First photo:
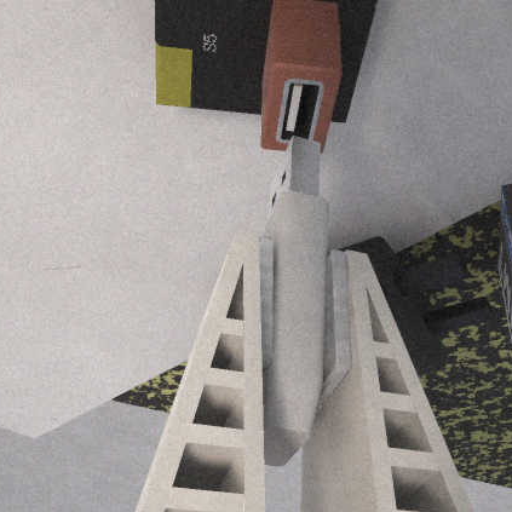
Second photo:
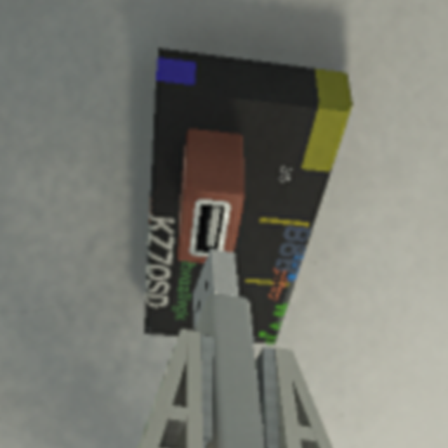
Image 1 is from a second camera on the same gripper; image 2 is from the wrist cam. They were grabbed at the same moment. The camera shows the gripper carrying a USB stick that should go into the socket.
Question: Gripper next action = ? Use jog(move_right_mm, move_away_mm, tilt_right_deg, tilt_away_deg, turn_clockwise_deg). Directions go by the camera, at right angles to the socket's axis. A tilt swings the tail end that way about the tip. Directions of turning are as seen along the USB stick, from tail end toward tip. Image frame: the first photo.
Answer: jog(0.8, 0.1, 3, -1, -9)
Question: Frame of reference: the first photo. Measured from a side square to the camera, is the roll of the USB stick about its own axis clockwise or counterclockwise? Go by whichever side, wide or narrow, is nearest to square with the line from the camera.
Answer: Clockwise
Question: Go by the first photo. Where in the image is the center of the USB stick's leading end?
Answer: (294, 164)
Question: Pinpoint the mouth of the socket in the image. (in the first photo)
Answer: (299, 113)
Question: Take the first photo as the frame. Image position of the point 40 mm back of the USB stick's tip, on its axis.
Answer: (279, 397)
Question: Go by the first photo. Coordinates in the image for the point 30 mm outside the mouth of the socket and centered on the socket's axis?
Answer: (301, 261)
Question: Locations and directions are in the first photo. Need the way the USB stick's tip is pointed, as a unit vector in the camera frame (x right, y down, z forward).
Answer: [0.06, -0.86, 0.51]
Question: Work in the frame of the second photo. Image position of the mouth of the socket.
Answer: (209, 229)
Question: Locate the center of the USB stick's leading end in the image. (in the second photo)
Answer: (213, 274)
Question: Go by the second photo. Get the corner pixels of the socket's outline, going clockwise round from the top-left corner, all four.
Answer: (200, 202), (225, 205), (217, 254), (193, 251)
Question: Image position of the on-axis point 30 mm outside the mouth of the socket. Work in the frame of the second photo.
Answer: (207, 357)
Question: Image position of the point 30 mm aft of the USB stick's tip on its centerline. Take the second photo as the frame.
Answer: (222, 413)
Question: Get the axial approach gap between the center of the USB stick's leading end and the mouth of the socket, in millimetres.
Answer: 11.3 mm
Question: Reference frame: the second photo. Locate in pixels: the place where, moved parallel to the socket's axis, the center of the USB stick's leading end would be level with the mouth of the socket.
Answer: (213, 230)
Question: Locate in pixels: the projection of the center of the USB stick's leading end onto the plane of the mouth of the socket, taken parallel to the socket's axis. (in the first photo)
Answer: (294, 112)
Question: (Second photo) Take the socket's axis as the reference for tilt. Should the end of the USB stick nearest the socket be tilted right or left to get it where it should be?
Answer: right
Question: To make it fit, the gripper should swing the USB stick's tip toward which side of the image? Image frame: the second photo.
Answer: Right
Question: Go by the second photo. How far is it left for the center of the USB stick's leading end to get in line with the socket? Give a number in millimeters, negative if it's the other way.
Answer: 0.8
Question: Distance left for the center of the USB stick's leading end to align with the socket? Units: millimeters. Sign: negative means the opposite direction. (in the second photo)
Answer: 0.8
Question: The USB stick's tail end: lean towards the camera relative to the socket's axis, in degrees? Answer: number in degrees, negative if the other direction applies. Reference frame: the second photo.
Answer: 1
